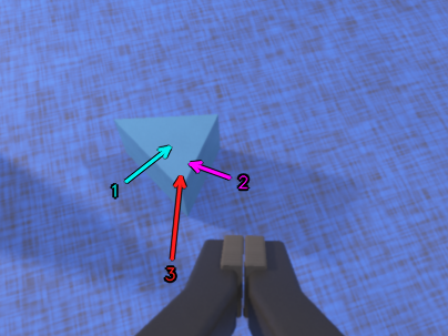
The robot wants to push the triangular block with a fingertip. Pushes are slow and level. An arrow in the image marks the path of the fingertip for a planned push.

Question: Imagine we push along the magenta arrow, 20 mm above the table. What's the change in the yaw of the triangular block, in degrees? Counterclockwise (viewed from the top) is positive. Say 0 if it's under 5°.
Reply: 0

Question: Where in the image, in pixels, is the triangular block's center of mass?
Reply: (174, 156)

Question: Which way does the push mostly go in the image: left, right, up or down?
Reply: left

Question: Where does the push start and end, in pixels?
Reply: From (229, 177) to (191, 163)
